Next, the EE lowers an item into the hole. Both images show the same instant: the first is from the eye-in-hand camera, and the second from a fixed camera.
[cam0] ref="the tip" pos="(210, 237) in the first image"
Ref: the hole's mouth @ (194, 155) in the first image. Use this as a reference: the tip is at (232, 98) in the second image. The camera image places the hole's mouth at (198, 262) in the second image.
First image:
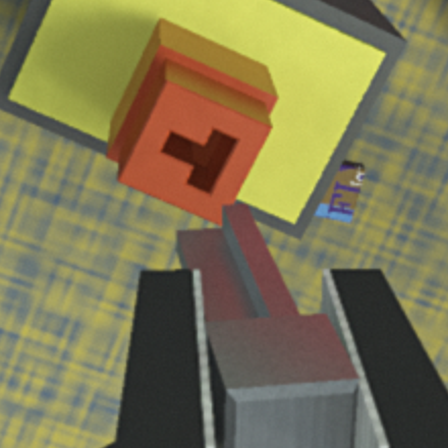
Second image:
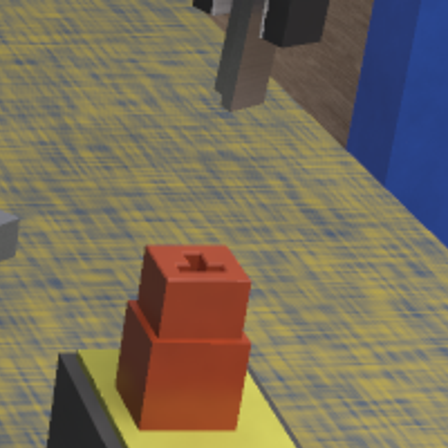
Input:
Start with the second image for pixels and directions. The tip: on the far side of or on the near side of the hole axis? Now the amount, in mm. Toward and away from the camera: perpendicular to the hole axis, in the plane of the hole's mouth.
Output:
0.5 mm to the far side
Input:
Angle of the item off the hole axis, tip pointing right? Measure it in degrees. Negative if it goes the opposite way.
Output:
-3
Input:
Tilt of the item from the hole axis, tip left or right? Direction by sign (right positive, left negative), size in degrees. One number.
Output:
-3
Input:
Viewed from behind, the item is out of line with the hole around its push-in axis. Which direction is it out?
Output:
Counterclockwise
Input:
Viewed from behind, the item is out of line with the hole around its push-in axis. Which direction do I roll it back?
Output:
Clockwise
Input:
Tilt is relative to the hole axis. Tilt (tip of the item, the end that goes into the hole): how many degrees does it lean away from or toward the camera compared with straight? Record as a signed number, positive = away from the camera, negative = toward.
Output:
8°
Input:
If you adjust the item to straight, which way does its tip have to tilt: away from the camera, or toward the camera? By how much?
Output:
Toward the camera, 8 degrees
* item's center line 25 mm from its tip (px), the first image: (244, 324)
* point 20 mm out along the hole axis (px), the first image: (198, 194)
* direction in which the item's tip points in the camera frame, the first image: [-0.15, -0.34, 0.93]
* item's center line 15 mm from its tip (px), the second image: (245, 41)
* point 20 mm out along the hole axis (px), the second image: (210, 186)
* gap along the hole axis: 42.7 mm
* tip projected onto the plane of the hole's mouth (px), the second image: (206, 262)
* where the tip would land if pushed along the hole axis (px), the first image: (200, 145)
